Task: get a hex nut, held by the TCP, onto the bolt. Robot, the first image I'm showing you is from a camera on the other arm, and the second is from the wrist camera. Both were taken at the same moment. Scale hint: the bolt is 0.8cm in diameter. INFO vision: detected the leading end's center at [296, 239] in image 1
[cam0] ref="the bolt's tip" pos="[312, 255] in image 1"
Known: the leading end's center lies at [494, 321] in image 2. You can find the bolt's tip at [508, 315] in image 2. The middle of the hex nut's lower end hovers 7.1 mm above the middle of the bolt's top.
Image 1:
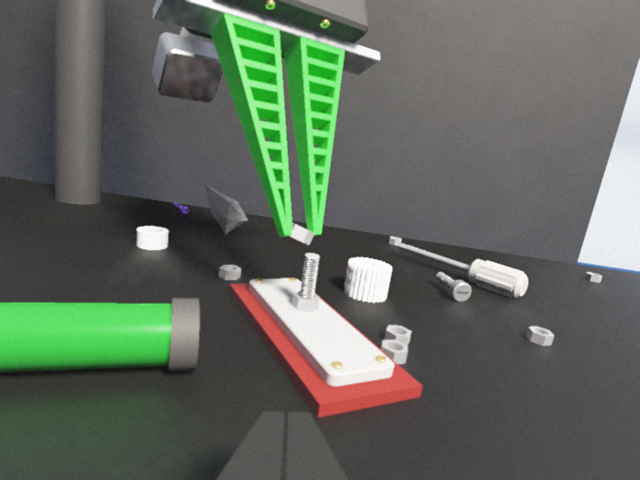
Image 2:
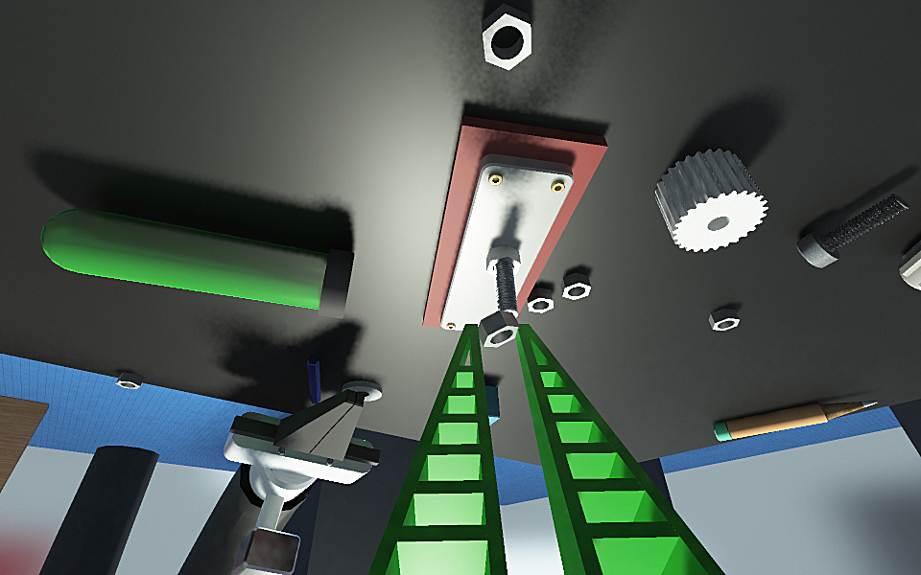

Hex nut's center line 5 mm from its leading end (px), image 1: [300, 230]
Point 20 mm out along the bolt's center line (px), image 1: [317, 218]
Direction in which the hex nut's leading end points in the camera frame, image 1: [-0.43, 0.90, 0.04]
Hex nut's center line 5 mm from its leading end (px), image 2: [499, 332]
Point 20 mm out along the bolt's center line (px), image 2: [512, 362]
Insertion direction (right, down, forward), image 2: [-0.02, -0.81, 0.59]
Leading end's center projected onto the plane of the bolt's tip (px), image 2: [492, 304]
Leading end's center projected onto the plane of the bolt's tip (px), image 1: [295, 251]
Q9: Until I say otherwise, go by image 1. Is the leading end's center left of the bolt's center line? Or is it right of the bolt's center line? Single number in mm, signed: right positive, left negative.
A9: -9.5
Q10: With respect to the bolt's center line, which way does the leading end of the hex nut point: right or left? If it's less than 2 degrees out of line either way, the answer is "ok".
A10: Left
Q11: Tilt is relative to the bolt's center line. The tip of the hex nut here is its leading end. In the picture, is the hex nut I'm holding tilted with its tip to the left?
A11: Yes
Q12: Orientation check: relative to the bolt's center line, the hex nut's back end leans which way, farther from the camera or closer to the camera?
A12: Farther
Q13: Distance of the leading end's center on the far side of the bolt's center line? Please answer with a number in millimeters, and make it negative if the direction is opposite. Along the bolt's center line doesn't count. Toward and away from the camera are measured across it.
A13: +2.1
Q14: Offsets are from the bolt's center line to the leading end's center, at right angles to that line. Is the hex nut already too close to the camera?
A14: No
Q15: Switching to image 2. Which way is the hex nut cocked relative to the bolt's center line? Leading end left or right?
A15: Left
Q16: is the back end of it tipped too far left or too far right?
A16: right
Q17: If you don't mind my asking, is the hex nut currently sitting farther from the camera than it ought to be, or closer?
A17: closer
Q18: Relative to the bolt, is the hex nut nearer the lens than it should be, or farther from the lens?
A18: Nearer
